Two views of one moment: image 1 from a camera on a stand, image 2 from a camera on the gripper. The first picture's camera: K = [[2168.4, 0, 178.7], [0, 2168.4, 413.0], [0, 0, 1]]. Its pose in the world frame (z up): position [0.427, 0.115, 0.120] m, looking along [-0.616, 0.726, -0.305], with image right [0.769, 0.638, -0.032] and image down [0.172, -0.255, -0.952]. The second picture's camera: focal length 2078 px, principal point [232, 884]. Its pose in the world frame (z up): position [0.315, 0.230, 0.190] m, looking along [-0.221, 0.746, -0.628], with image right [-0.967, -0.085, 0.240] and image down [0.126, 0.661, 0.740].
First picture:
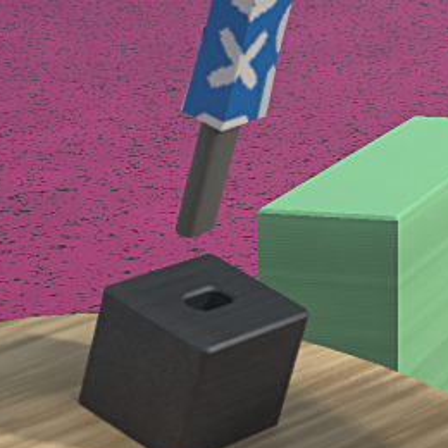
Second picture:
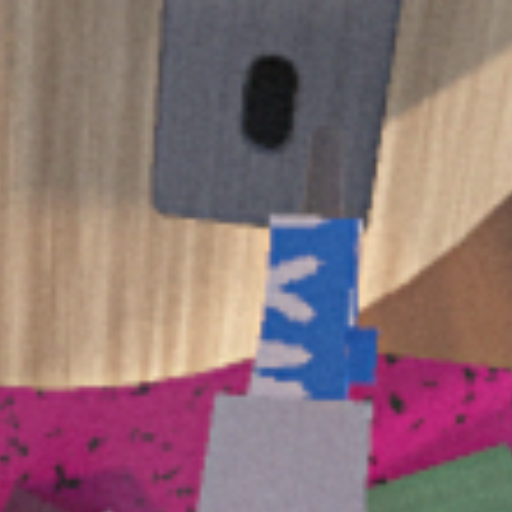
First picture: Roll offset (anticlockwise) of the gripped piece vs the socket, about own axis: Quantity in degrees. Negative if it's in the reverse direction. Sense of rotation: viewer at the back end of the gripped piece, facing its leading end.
+5
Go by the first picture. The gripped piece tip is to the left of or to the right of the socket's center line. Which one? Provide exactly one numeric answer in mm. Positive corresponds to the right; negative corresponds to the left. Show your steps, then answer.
Leading end at [194, 228], socket at [208, 298]
Gap along the axis ≈ 6.9 mm
Pushed straight in, it lands at [181, 280]
Its miss has a component of 30.8 px to the left
Scale that way ≈ 8.54 px/mm
Offset = 30.8 / 8.54 = 3.6 mm
=> -3.6
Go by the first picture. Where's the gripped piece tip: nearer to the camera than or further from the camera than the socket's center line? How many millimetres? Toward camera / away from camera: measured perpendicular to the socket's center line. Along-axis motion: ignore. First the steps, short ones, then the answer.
The first picture: leading end at [194, 228], socket at [208, 298]
The second picture: leading end at [327, 165], socket at [270, 104]
Let g be the gap along the axis, d the offset away from the first picture's camera, and s the offset to the right in the first picture
s ≈ -3.6 mm
In the first picture it looks 7.4 mm out along the axis: 0.9 g + 0.44 d = 7.4
In the second picture it looks 4.5 mm across the axis (right is positive): 0.6 d - 0.8 s = 4.5
Solving: g = 6.9 mm, d = 2.7 mm
=> further, 2.7 mm
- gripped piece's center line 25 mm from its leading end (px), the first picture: [245, 28]
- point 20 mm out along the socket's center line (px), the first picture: [249, 143]
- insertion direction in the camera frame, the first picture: [-0.22, 0.84, 0.49]
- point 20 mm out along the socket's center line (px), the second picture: [247, 255]
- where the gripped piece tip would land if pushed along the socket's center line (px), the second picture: [332, 116]
